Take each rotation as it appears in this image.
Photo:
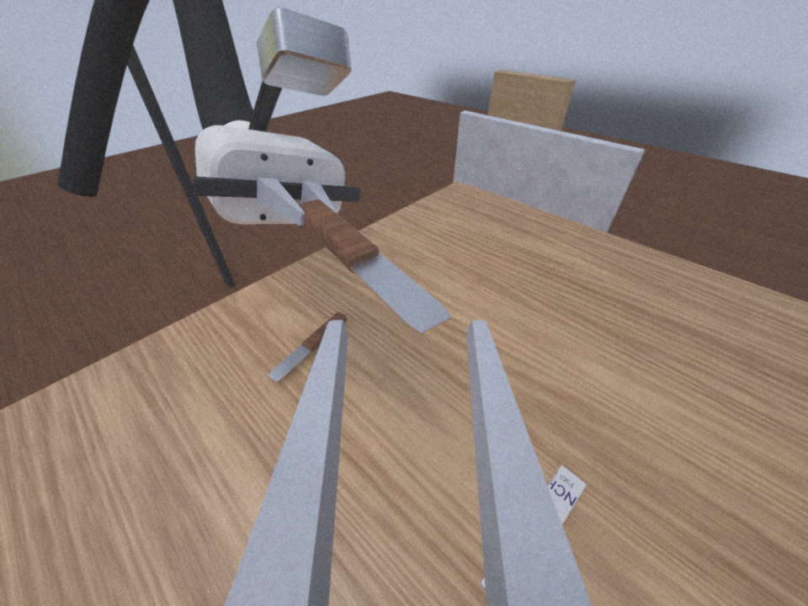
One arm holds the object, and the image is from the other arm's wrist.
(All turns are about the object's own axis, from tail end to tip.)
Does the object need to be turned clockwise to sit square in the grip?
Yes

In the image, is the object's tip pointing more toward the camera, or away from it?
Toward

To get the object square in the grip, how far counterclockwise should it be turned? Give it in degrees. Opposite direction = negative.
-17
